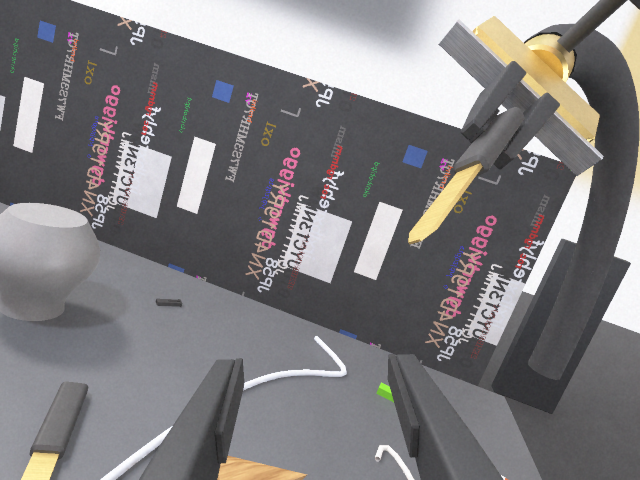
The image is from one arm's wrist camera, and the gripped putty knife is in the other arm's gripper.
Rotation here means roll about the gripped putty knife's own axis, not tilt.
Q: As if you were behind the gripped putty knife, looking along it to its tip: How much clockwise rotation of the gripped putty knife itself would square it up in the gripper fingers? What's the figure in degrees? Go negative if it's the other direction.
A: 16.8
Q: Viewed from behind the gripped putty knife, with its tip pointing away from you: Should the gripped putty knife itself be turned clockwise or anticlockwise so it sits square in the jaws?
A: Clockwise
